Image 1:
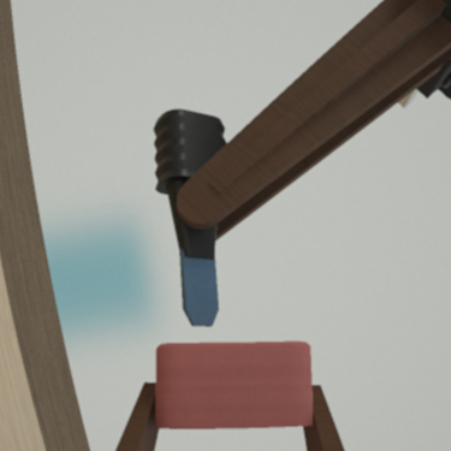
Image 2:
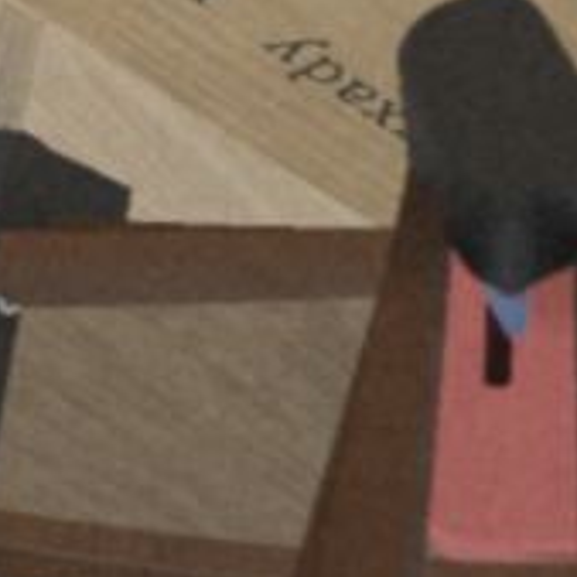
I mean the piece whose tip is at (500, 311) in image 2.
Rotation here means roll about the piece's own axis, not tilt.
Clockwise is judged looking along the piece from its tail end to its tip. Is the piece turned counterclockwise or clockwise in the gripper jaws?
Counterclockwise
